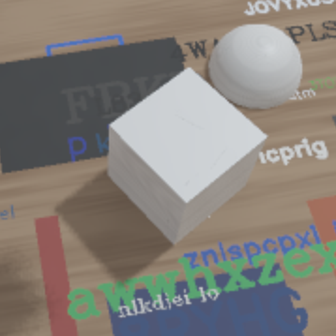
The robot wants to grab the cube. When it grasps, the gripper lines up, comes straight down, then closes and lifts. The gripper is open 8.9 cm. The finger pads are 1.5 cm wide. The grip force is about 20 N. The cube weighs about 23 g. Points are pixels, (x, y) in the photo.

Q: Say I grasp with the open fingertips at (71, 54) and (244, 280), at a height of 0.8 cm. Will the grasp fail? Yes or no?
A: No
